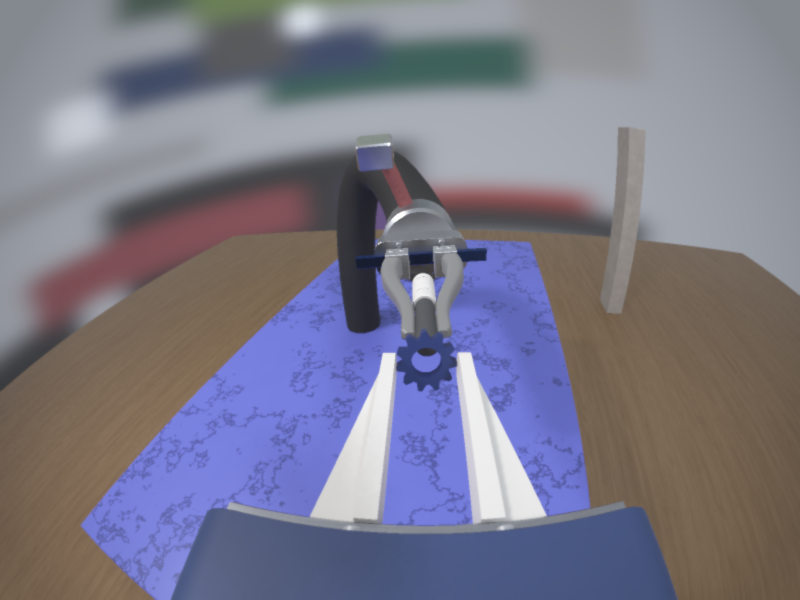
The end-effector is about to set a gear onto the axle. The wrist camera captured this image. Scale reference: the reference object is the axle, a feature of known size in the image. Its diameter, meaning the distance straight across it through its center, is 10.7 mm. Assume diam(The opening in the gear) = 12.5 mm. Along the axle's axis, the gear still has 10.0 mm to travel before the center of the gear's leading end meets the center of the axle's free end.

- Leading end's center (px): (425,358)
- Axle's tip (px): (427,347)
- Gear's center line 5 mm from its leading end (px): (426,361)
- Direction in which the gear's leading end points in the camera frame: [0.04, -0.09, 1.00]
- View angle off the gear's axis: 15°
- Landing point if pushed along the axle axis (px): (425,345)
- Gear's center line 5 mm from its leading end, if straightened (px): (426,365)

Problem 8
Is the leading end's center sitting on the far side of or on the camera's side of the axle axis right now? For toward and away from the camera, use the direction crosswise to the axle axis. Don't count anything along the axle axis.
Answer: Camera's side

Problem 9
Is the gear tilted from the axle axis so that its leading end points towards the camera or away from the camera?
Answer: Away

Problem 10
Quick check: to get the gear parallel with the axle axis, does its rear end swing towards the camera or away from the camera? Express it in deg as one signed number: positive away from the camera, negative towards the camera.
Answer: 20
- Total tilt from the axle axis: 21°
